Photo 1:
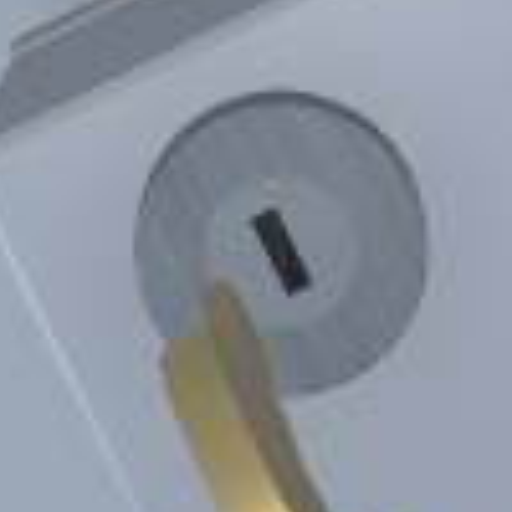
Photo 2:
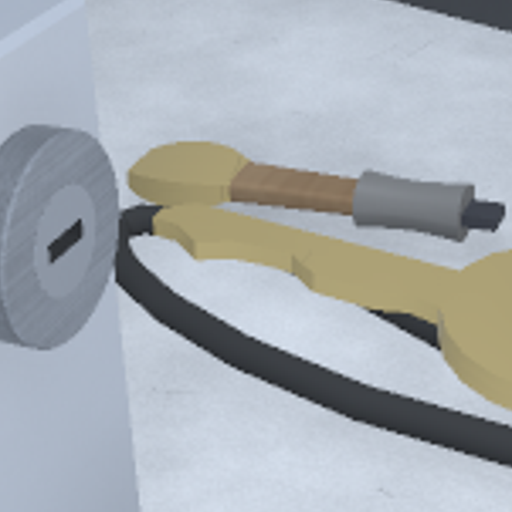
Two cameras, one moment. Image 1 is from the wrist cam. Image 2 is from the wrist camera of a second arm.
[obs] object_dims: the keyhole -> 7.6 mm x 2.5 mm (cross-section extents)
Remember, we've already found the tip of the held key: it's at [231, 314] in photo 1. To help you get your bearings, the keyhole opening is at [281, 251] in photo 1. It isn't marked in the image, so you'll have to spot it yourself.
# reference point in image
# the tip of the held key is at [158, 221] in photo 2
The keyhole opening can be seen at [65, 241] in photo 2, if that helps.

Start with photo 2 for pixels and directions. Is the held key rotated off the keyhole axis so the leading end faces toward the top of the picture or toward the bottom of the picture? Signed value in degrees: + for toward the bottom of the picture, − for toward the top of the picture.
-5
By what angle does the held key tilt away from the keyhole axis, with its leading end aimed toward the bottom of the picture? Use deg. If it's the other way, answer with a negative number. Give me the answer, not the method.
-5
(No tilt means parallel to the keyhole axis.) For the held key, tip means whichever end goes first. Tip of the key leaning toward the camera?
Yes
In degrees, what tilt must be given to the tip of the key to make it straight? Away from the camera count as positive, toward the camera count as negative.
+3°
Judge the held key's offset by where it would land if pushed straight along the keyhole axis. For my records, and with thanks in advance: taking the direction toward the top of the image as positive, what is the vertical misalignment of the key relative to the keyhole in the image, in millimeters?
+4.0 mm
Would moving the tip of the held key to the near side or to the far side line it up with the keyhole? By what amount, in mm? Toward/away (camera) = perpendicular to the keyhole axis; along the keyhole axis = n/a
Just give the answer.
Far side, 1.8 mm
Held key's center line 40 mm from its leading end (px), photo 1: [281, 499]
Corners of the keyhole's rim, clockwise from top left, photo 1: [249, 219], [275, 206], [313, 283], [287, 296]
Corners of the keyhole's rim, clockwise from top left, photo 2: [47, 246], [81, 217], [83, 236], [49, 265]
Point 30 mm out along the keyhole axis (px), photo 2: [308, 285]
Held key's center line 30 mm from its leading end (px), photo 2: [417, 290]
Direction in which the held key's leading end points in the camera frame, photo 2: [-0.89, -0.24, 0.38]
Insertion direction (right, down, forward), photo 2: [-0.89, -0.16, 0.43]
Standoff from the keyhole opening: 12.1 mm
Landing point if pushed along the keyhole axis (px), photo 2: [64, 204]
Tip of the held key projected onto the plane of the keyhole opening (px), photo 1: [233, 268]
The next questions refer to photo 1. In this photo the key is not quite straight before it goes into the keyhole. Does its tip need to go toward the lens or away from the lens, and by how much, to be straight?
Toward the lens, 3°
